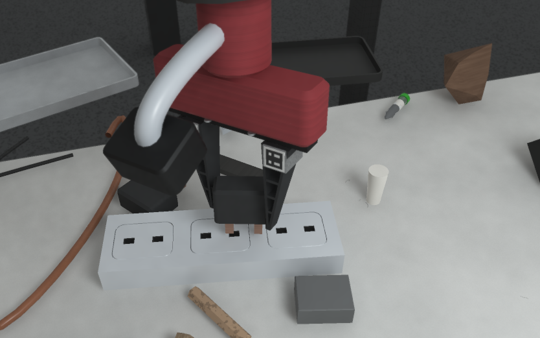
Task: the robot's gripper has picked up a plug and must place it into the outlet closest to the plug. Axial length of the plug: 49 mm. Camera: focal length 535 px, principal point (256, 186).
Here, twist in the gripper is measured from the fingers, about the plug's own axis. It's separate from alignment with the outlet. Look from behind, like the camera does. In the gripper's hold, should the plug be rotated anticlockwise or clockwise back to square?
It should be rotated clockwise by 30 degrees.
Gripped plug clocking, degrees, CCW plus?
+30°
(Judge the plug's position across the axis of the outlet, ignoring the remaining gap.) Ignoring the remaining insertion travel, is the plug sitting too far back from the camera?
No.
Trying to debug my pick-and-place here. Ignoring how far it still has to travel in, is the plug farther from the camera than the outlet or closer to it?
Closer
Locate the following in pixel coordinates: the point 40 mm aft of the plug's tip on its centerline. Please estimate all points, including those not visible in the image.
(243, 193)
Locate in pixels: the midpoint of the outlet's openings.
(220, 234)
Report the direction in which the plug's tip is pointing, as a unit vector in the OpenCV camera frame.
[0.00, 0.76, 0.65]
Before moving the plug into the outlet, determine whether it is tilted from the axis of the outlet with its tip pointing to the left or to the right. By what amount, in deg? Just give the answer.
left, 1°
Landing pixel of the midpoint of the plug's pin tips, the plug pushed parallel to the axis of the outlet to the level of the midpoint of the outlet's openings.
(244, 235)
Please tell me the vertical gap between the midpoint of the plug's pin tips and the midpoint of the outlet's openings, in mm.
3.0 mm
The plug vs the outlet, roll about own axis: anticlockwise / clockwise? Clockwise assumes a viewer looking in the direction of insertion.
clockwise
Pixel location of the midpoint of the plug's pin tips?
(244, 232)
